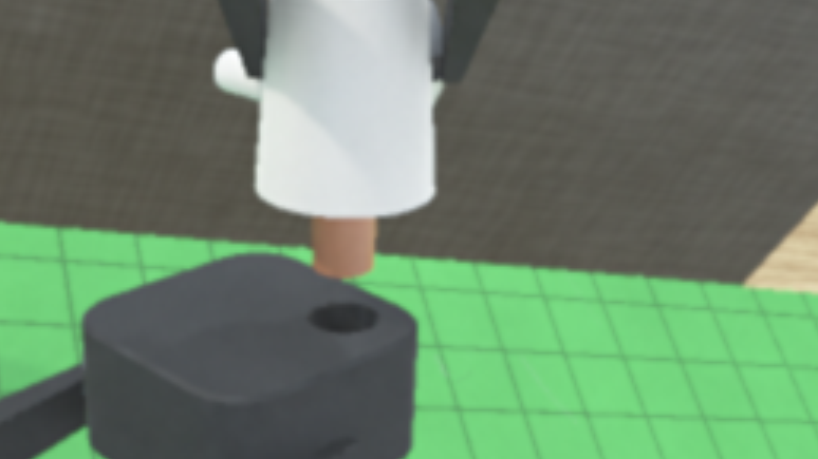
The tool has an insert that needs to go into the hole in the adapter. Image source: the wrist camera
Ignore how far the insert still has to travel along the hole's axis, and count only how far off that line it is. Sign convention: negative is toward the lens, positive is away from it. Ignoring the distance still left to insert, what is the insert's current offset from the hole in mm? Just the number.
2.5

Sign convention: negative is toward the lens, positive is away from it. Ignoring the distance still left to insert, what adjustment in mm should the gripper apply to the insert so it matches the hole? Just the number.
-2.5

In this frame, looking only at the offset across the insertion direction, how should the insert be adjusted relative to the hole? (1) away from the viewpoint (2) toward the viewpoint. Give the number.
2
